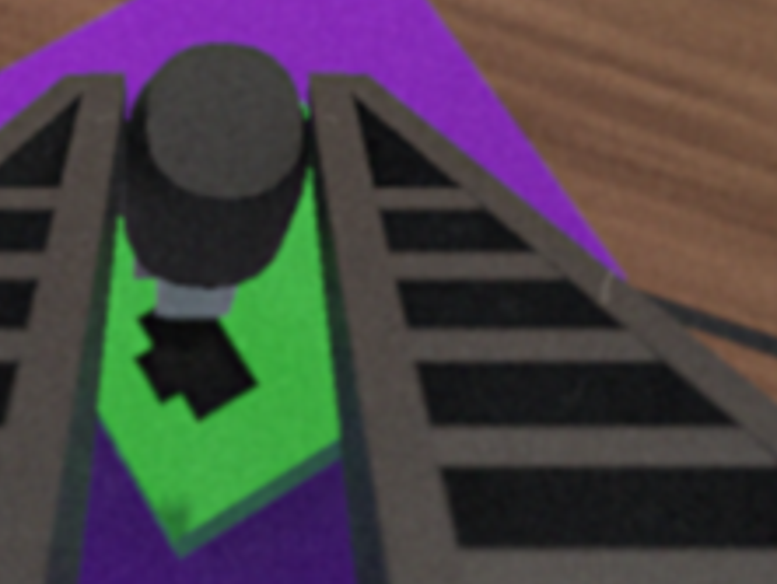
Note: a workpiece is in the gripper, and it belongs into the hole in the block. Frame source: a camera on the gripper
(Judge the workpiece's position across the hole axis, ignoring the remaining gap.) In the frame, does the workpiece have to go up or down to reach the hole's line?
It has to go down in the frame.

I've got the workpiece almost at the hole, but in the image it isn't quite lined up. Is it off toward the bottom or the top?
top

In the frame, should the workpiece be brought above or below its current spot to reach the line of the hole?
Below

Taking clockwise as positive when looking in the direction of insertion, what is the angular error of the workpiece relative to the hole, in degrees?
31°

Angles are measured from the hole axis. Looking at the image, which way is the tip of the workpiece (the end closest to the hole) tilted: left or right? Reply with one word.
left

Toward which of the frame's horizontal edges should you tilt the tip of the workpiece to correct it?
Toward the top edge

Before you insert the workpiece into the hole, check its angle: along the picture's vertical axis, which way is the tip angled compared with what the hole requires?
Down
